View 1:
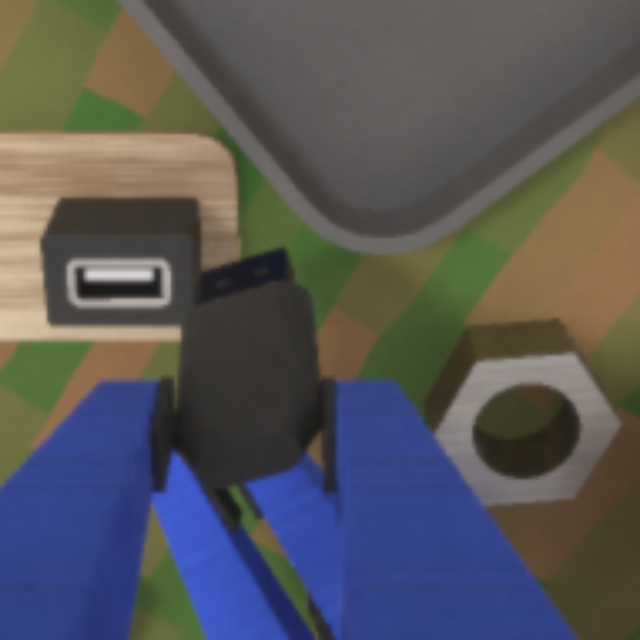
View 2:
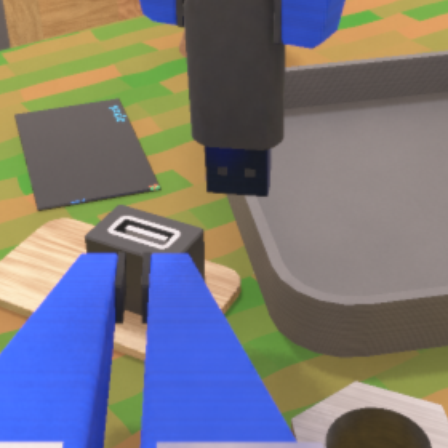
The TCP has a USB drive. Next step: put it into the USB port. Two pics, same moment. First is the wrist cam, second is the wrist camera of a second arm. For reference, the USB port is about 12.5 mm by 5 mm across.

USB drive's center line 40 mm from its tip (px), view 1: (248, 440)
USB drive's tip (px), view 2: (238, 188)
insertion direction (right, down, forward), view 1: [-0.01, -0.47, 0.88]
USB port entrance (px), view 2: (144, 232)

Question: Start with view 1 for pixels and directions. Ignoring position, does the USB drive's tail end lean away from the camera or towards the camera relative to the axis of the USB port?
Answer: away

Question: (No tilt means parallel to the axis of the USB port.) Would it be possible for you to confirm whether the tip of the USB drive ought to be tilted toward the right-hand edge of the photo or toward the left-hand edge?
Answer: It ought to be tilted toward the right-hand edge.

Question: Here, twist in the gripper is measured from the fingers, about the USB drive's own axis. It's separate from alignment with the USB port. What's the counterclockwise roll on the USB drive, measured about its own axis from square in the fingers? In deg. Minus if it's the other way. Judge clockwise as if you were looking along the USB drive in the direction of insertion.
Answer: 18
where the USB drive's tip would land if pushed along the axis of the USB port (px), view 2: (238, 239)
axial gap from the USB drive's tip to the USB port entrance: 12.3 mm

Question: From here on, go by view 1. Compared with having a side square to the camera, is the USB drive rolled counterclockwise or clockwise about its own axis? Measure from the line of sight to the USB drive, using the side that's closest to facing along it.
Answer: counterclockwise
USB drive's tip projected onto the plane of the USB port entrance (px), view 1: (249, 240)
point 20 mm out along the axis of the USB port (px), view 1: (103, 340)

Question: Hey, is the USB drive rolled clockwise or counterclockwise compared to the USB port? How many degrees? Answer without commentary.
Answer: counterclockwise, 18°
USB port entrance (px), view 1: (119, 282)

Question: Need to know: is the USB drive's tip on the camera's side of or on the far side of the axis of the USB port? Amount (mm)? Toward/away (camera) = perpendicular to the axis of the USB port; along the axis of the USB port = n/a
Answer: camera's side, 9.9 mm

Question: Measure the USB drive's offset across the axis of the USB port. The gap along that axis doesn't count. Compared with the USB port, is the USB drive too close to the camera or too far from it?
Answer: Too close
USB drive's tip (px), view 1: (247, 272)
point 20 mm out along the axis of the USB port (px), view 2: (137, 147)
